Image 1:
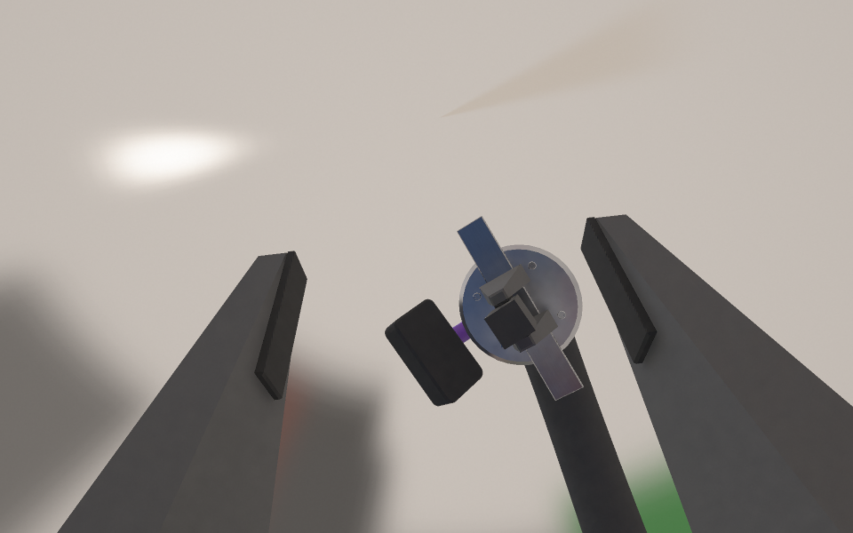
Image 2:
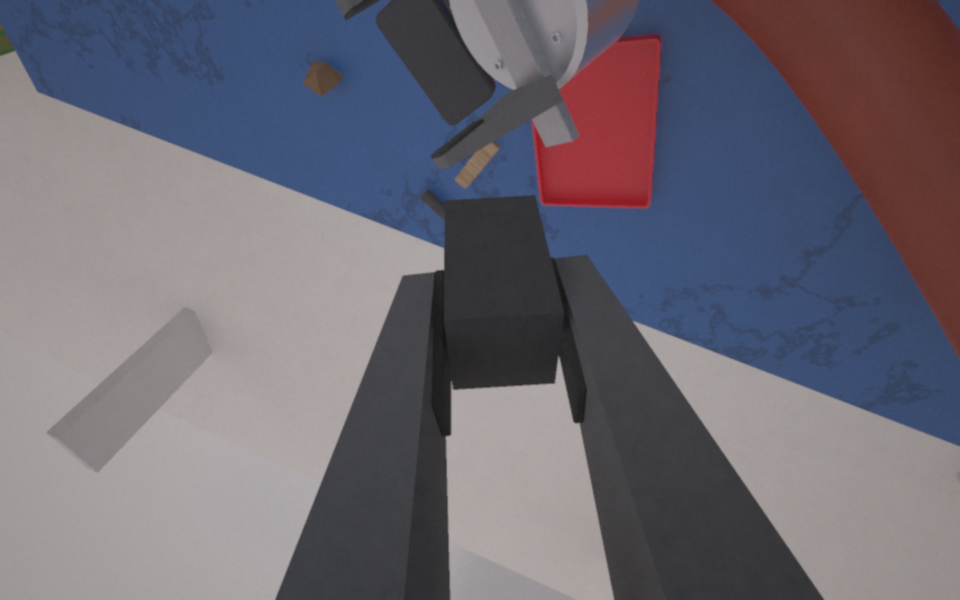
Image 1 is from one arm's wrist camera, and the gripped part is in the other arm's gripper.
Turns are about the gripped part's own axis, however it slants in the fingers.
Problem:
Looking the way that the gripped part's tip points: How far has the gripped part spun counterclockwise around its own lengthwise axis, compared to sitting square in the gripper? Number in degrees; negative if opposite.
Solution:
-4
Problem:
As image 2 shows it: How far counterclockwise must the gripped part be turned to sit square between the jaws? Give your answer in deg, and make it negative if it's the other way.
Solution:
4
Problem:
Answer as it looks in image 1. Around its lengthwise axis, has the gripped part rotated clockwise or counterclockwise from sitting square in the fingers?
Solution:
counterclockwise
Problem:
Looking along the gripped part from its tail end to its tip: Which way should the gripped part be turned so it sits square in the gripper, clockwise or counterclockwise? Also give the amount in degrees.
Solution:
counterclockwise, 4°
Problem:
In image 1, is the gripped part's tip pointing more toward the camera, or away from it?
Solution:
toward
